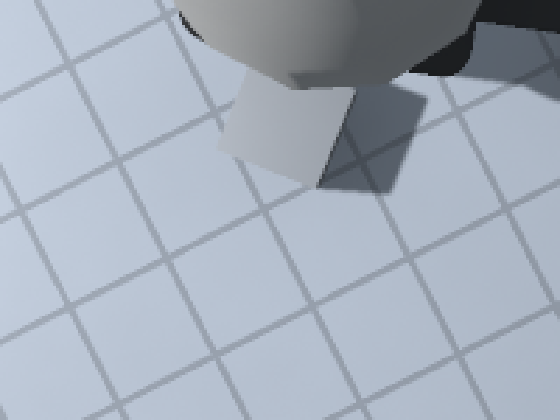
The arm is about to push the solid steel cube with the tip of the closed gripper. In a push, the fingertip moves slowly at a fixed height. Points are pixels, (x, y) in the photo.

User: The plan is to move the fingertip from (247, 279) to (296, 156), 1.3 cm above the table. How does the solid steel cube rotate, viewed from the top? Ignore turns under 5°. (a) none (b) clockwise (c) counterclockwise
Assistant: c

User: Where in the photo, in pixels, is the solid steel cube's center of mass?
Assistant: (288, 121)

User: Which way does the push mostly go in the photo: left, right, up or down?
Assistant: up
